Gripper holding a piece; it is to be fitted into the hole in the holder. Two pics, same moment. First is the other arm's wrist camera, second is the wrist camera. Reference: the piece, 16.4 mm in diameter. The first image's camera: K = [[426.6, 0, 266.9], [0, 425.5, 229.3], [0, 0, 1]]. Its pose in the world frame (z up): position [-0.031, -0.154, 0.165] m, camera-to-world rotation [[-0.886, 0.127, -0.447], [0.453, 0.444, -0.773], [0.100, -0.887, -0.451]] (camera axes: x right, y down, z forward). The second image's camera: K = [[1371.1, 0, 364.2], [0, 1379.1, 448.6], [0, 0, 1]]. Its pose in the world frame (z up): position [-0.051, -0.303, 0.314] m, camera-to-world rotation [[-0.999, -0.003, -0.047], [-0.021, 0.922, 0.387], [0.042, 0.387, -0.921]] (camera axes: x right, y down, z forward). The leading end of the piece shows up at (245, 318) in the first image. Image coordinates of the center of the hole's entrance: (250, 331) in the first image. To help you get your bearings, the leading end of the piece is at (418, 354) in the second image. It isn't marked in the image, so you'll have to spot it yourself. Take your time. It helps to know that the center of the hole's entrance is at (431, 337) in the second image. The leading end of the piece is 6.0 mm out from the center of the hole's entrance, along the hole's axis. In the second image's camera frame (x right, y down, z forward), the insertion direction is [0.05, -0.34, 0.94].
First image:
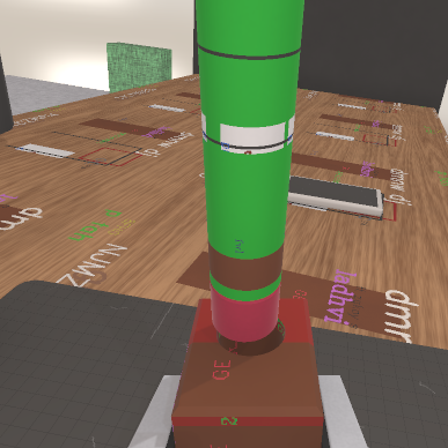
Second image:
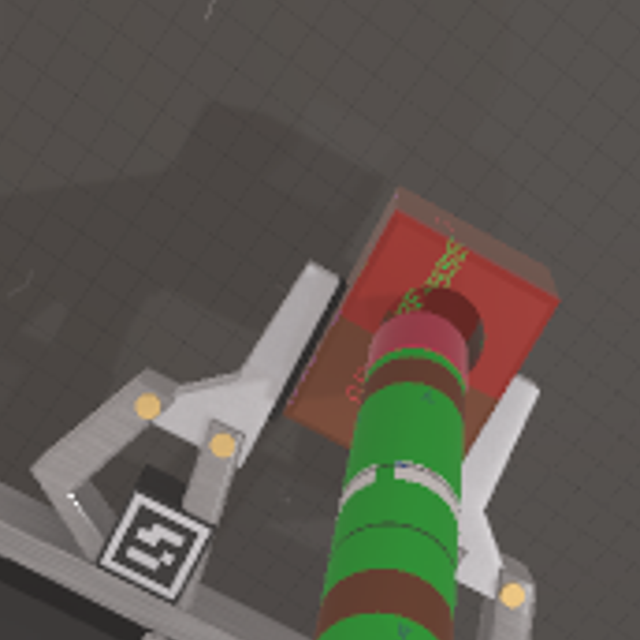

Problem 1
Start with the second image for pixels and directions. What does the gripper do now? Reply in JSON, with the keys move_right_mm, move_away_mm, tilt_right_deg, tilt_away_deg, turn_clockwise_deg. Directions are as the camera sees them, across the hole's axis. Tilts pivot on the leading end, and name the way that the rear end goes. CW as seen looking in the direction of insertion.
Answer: {"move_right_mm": 2.2, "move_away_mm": -1.2, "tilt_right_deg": 2, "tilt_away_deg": -10, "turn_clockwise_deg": 0}
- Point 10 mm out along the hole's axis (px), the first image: (250, 300)
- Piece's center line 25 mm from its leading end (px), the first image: (246, 239)
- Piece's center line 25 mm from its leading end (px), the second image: (410, 426)
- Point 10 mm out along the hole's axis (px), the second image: (431, 354)
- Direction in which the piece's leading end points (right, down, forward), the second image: [0.09, -0.49, 0.86]
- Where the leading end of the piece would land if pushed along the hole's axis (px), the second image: (419, 344)
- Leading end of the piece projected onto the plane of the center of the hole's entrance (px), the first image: (245, 336)
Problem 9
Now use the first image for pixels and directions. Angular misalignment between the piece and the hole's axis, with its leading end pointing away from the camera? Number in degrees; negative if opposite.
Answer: 10
